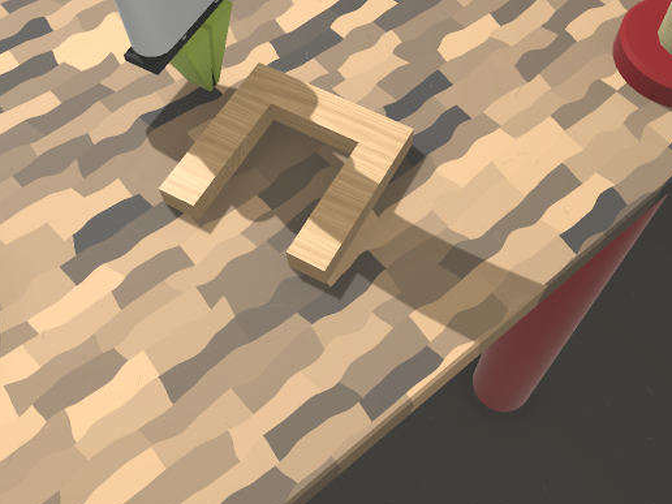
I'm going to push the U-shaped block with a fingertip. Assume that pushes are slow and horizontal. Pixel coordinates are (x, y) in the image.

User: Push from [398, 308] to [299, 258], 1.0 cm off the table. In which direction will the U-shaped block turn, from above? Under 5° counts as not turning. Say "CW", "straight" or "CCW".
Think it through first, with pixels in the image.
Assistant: In the image, it goes mostly left.
The center of mass is at [298, 154].
The push's line passes below the center of mass.
Pushing left, below the center of mass, turns it clockwise.
Answer: CW
